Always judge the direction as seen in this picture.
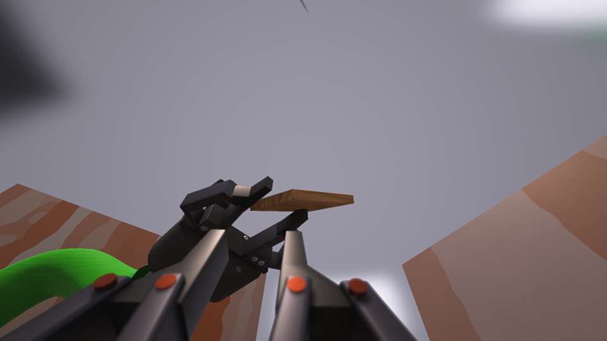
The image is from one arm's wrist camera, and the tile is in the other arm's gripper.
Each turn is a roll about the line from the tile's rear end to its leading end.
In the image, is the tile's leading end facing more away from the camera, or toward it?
toward
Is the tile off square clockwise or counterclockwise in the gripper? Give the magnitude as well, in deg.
counterclockwise, 31.9°
